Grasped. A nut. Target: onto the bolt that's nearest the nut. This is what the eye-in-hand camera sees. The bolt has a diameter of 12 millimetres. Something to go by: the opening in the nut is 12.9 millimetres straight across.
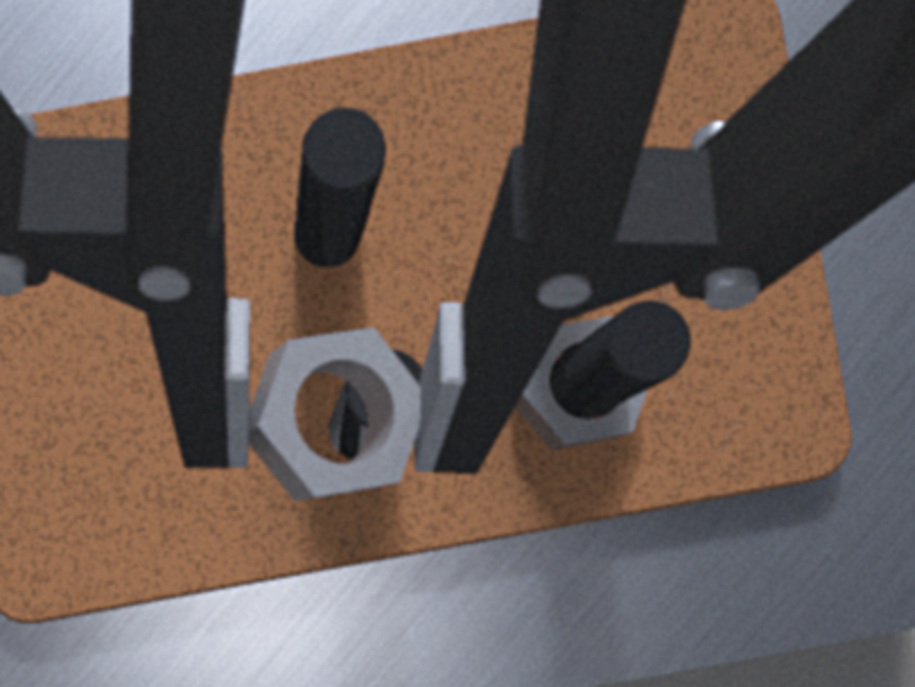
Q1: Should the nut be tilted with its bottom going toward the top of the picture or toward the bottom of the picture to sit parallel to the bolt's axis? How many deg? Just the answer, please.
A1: 0 deg
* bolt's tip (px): (387, 390)
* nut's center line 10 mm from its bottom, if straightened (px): (325, 411)
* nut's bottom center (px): (321, 422)
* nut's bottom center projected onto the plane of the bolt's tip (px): (318, 431)
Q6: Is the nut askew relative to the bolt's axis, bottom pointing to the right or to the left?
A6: left
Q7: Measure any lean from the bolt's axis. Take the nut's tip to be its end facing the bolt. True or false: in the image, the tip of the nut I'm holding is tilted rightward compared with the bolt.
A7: False
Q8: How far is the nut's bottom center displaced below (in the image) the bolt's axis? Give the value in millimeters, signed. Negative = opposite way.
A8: 5.6
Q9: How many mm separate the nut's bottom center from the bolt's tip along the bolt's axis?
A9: Hard to tell from nearly end-on: probably 0 to 19 mm. A look from the side would help.
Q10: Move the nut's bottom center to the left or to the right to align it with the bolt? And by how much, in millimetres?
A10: right, 9.6 mm
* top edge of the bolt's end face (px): (388, 348)
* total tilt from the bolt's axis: 13 deg
